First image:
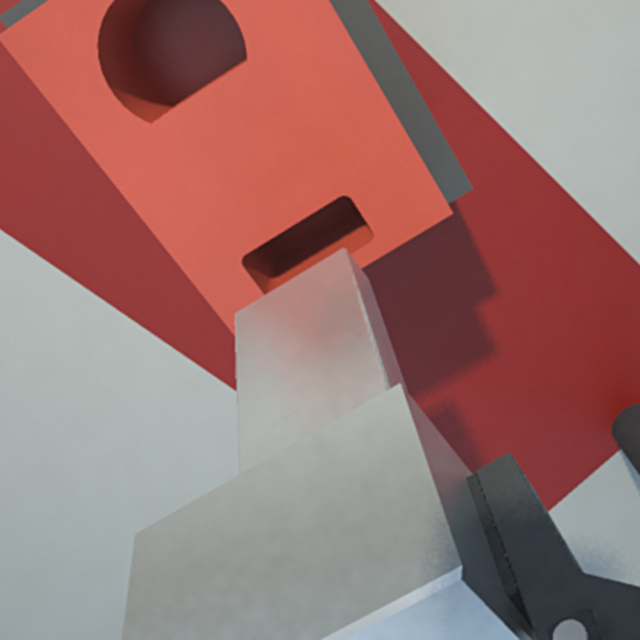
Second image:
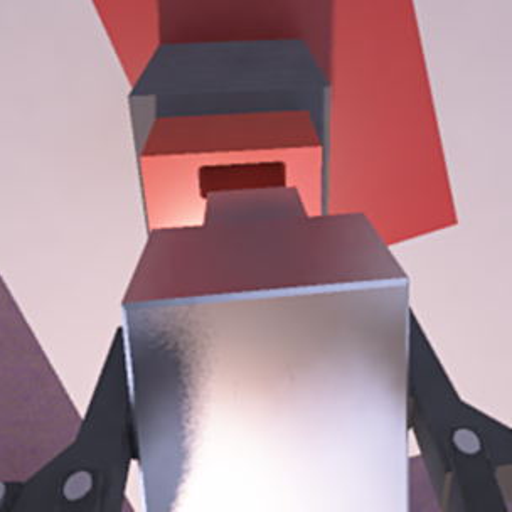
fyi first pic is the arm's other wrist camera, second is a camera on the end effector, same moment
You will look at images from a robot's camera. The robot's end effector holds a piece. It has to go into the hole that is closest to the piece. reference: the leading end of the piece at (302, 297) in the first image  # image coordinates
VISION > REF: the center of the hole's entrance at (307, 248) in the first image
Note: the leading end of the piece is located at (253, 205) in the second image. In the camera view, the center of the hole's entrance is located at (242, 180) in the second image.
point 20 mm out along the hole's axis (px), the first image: (307, 269)
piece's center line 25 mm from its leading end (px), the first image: (311, 347)
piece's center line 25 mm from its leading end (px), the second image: (255, 227)
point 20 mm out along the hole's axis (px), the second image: (243, 201)
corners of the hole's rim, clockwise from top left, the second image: (197, 165), (286, 160), (286, 194), (200, 200)
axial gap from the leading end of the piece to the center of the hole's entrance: 30.4 mm
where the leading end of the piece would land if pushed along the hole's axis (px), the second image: (251, 173)
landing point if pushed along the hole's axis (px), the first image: (302, 263)

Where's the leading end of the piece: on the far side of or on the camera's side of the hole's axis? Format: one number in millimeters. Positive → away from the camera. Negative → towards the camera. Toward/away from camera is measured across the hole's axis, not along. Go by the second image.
-3.7

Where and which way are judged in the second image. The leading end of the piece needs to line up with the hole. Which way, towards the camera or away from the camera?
away

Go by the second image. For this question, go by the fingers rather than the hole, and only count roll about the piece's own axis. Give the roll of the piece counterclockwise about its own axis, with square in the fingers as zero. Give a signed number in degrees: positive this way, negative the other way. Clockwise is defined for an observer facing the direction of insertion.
0.0

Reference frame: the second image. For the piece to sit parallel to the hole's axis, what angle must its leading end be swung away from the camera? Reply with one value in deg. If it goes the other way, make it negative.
-11.7

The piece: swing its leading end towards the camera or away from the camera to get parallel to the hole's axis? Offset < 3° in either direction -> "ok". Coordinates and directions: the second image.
towards

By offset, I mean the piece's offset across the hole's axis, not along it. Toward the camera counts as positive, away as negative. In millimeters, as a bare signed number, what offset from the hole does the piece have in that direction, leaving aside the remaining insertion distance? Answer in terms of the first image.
-5.5

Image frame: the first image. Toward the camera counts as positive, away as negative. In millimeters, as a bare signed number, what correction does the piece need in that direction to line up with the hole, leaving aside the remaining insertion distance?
5.5
